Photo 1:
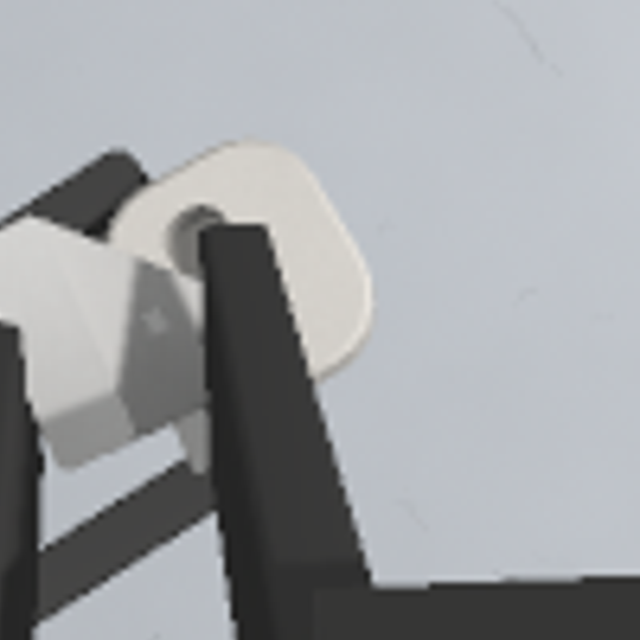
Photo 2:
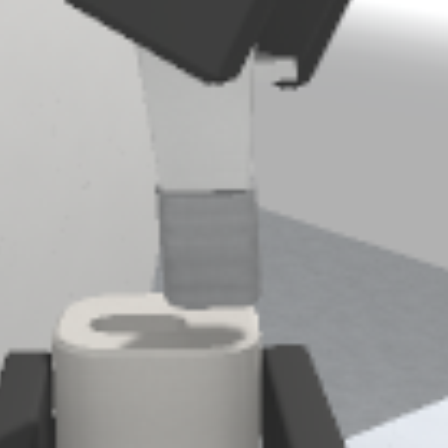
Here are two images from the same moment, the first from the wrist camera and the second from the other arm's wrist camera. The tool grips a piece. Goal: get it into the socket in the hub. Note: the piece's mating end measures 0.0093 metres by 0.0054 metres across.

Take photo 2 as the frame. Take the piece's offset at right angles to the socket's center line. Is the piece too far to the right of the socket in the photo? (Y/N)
Y
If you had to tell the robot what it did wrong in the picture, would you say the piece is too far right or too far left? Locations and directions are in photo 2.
I'd say it's too far right.
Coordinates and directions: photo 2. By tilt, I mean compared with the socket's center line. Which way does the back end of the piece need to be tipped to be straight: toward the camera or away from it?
The back end needs to be tipped away from the camera.
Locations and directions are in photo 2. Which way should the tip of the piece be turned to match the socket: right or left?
Left
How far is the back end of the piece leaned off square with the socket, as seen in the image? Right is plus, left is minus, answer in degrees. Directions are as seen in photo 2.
-3°
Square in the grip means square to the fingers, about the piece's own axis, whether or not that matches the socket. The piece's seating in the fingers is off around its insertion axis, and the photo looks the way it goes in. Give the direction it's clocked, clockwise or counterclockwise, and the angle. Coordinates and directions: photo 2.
counterclockwise, 23°
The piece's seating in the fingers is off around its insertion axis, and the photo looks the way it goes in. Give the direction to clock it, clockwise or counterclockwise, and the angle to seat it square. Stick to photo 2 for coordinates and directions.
clockwise, 23°
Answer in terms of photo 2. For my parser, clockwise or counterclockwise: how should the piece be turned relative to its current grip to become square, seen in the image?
clockwise
